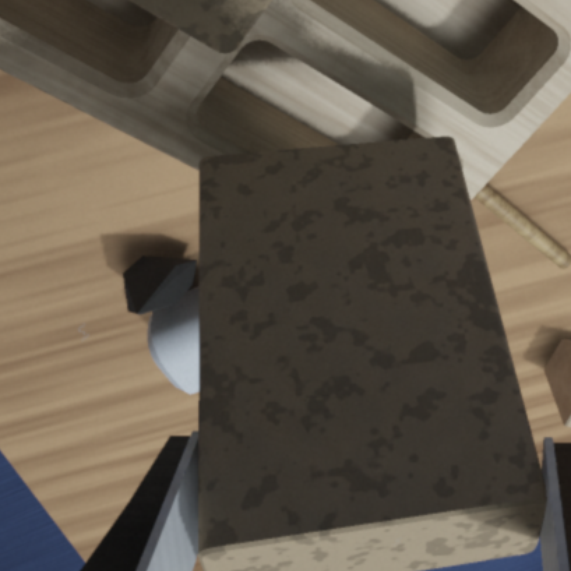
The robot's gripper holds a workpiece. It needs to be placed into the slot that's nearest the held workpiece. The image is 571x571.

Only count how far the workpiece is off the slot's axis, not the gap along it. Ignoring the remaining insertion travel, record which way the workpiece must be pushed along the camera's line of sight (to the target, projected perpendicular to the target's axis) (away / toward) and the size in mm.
Away, 0.8 mm

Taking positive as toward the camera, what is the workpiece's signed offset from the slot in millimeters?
+0.8 mm

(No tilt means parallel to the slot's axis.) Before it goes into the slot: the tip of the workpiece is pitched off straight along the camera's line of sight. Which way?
Toward the lens

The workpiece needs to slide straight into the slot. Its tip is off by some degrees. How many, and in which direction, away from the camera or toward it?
12 degrees, toward the camera.

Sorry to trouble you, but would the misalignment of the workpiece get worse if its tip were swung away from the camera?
No

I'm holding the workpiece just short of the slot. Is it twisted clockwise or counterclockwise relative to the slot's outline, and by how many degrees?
Counterclockwise, 39 degrees.

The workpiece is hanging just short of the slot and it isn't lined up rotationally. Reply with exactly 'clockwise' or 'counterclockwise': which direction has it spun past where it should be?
counterclockwise

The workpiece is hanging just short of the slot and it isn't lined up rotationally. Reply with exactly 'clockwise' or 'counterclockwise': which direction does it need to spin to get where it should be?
clockwise

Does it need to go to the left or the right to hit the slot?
right
